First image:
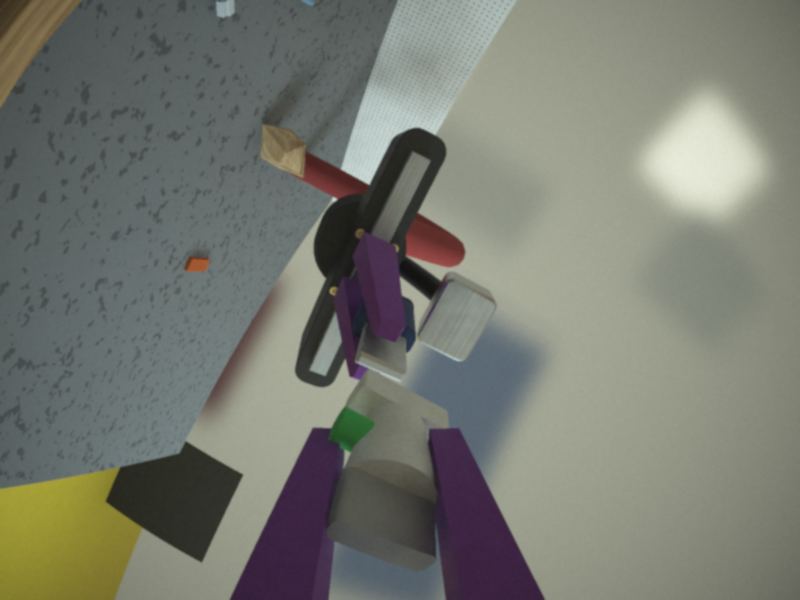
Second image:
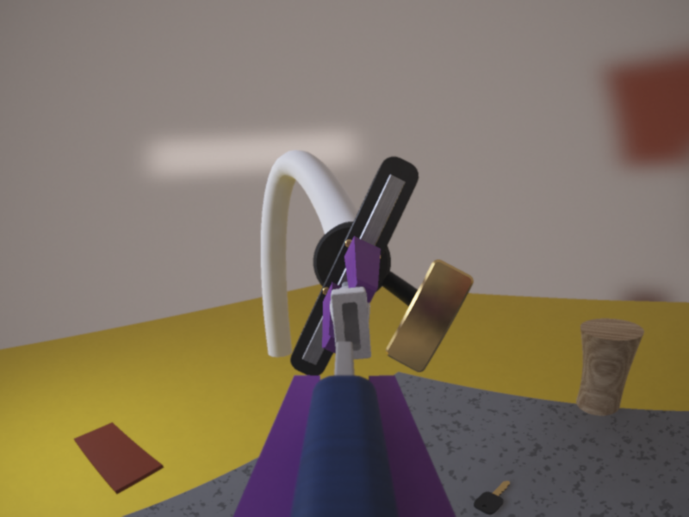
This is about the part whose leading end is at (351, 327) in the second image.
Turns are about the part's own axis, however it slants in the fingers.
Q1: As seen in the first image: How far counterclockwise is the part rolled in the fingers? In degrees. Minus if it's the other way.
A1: -30.4

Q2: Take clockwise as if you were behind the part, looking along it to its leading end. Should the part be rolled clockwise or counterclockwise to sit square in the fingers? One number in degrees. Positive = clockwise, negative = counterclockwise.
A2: -30.4

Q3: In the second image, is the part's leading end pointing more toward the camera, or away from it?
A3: toward

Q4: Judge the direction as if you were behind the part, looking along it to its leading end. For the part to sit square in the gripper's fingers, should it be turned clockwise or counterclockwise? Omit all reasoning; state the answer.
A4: counterclockwise
